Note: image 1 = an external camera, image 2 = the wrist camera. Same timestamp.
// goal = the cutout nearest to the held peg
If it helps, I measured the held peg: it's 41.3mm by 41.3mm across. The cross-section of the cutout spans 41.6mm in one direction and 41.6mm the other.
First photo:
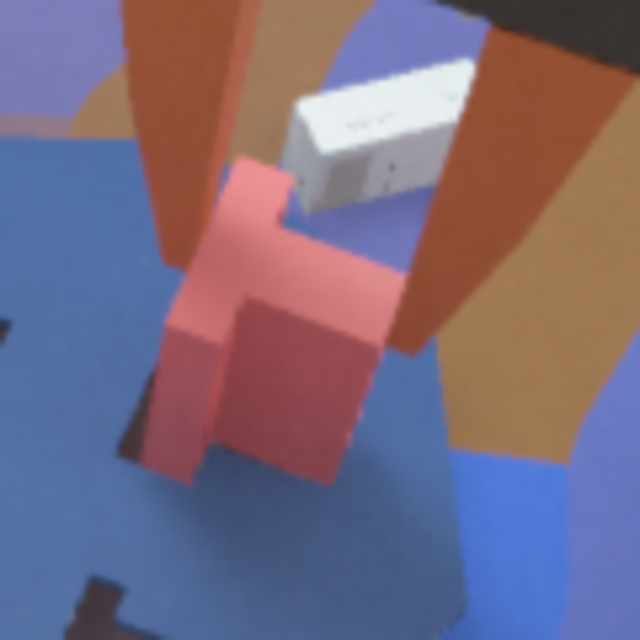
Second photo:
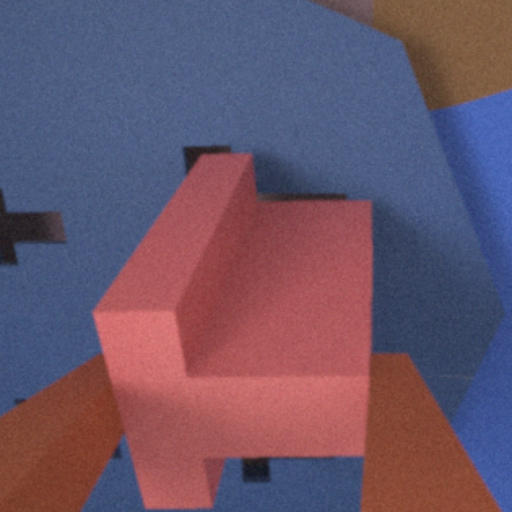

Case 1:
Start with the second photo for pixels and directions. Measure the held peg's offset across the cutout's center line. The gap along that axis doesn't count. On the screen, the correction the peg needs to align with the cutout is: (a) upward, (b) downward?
(a) upward
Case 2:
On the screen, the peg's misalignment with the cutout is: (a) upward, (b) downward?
(b) downward
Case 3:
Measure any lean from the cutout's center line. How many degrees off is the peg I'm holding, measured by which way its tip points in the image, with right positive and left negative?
-2°
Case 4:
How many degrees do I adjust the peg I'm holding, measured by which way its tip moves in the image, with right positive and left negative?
2°
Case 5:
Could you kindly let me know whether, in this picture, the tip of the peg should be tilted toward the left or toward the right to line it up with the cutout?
The tip should be tilted toward the right.
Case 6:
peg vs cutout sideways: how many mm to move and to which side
6.7 mm, left
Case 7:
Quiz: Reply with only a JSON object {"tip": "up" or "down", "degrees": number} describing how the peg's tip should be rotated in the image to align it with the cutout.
{"tip": "down", "degrees": 10}
